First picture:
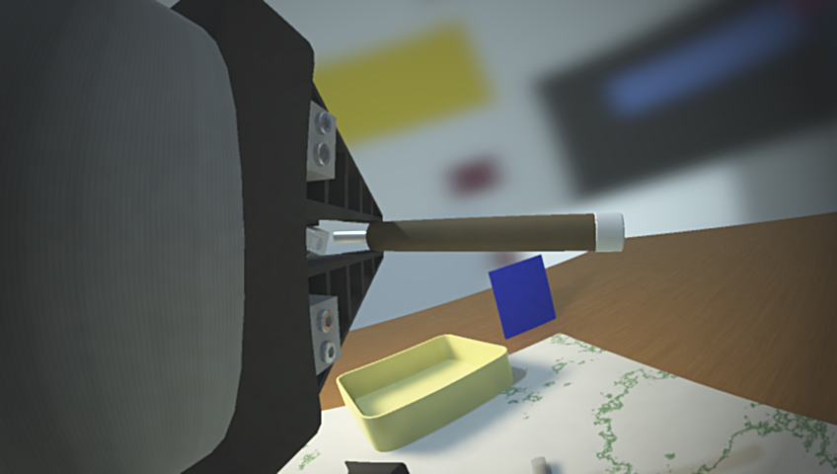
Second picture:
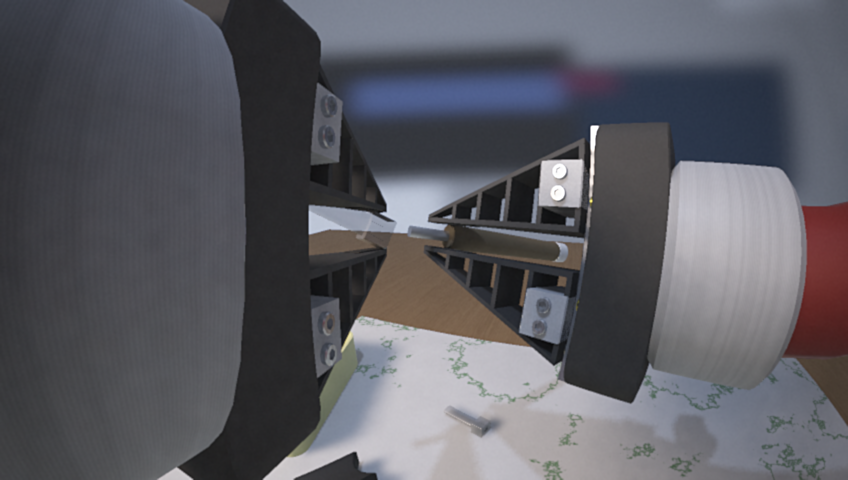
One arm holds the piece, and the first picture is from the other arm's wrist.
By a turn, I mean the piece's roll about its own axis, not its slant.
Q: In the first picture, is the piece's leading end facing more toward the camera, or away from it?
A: Toward

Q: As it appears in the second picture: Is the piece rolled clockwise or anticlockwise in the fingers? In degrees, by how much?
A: 0.3 degrees clockwise
